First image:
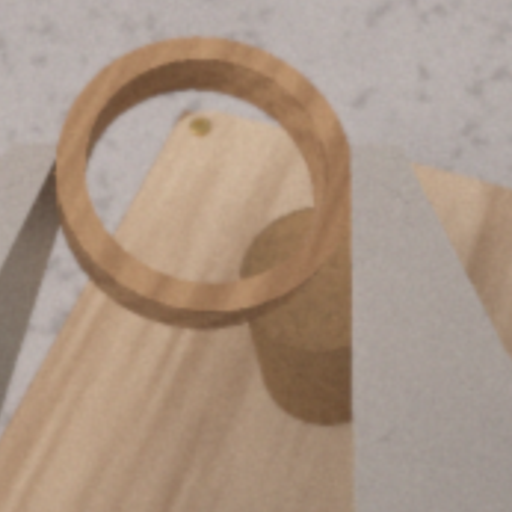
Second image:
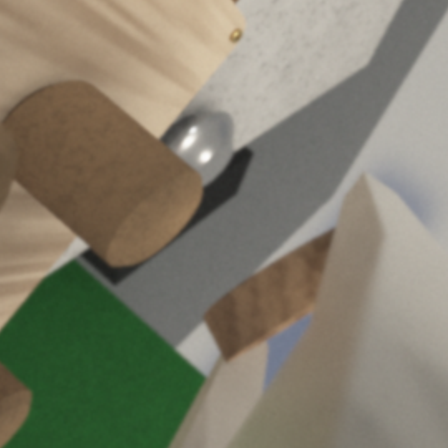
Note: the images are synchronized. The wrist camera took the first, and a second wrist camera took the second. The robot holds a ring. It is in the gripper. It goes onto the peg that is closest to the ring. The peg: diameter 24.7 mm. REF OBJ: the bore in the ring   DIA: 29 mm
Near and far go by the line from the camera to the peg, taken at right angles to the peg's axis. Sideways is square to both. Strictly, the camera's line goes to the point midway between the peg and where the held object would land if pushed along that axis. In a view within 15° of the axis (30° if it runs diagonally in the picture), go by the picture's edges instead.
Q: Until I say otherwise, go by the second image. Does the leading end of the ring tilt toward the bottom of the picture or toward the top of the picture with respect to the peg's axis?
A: Up
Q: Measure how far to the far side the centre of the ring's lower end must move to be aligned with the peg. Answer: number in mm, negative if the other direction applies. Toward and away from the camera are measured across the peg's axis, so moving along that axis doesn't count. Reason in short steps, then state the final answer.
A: The second image: leading end at [291, 265], peg at [164, 224]
The first image: leading end at [201, 192], peg at [319, 268]
Let g be the gap along the axis, d the offset away from the second image's camera, and s the offset downward in the second image
s ≈ -9.5 mm
In the second image it looks 21.8 mm out along the axis: 0.95 g + 0.32 d + 0.01 s = 21.8
In the first image it looks -13.8 mm across the axis (right is positive): 0.63 d + 0.78 s = -13.8
Solving: g = 26.5 mm, d = -10.1 mm
So: 10.1
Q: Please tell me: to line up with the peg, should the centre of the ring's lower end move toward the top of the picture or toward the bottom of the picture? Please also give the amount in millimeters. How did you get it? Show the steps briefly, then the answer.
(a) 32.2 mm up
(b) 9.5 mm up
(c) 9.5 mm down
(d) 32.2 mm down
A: Leading end at [291, 265], peg at [164, 224]
Gap along the axis ≈ 26.5 mm
Pushed straight on, it lands at [186, 177]
Its miss has a component of 50.2 px toward the top of the picture
Scale that way ≈ 5.26 px/mm
Offset = 50.2 / 5.26 = 9.5 mm
So: c
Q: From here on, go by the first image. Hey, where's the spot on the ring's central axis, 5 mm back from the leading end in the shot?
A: [206, 177]
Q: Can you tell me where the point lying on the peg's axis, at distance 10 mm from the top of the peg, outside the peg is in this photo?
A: [315, 234]
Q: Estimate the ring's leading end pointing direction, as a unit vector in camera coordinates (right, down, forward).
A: [-0.25, 0.41, 0.88]
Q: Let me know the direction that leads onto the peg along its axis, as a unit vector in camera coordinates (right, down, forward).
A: [0.03, 0.59, 0.81]
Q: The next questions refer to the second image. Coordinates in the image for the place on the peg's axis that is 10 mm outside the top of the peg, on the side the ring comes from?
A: [201, 255]
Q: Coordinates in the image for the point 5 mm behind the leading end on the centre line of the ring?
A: [305, 289]
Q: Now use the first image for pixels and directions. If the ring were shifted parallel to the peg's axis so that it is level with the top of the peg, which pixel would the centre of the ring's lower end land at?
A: [228, 290]
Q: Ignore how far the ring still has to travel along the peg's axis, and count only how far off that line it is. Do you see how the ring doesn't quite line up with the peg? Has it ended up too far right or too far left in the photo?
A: It's ended up too far left.
